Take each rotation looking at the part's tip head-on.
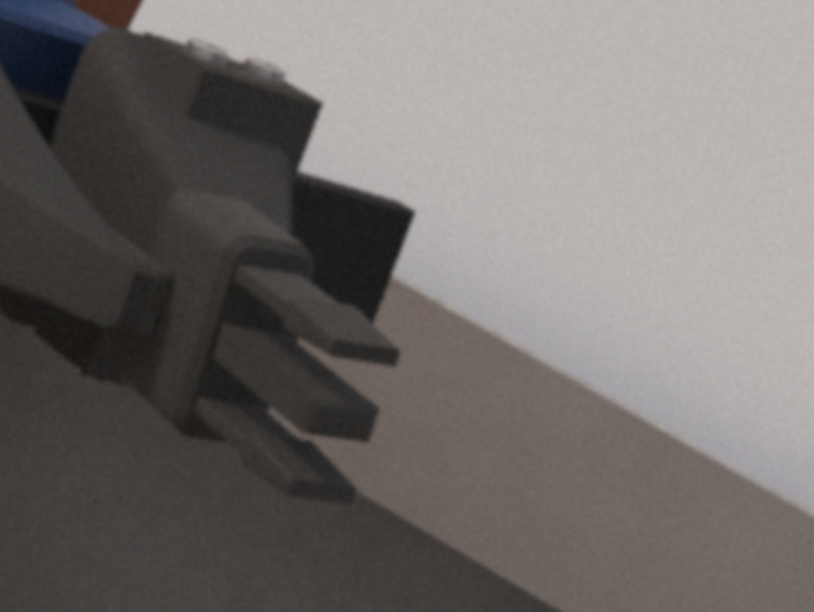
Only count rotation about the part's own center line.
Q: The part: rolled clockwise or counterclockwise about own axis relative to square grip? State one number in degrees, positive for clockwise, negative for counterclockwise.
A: -5

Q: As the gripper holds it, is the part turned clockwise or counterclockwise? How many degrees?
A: 5° counterclockwise
